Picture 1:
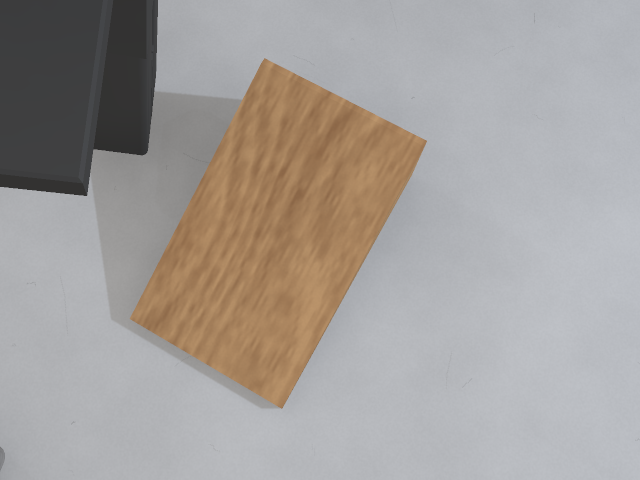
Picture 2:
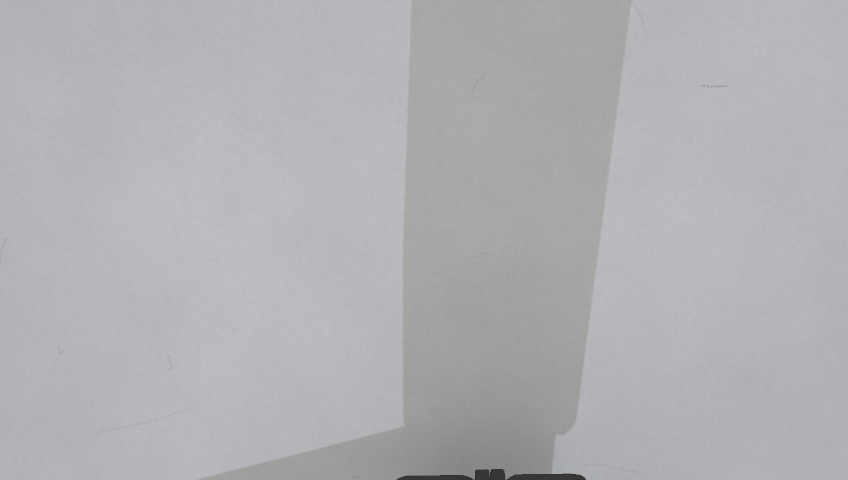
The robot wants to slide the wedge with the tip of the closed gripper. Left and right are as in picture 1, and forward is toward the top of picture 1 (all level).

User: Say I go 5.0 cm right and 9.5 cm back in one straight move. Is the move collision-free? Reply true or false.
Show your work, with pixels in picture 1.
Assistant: Path of the gripper's tip: [115, 108] to [256, 398]
Height above the table: 1.1 cm to 1.1 cm
After 2.8 cm, a finger hits the wedge at [182, 220].
Answer: false
